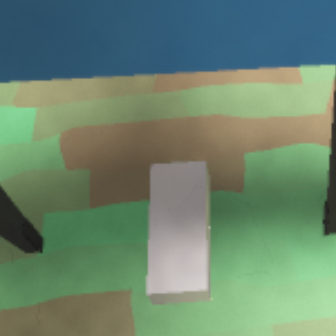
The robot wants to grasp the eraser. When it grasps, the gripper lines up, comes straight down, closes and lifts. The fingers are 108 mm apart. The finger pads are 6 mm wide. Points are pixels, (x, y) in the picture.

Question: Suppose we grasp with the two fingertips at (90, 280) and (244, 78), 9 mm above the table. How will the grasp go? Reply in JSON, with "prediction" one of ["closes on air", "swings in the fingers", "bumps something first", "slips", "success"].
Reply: {"prediction": "slips"}
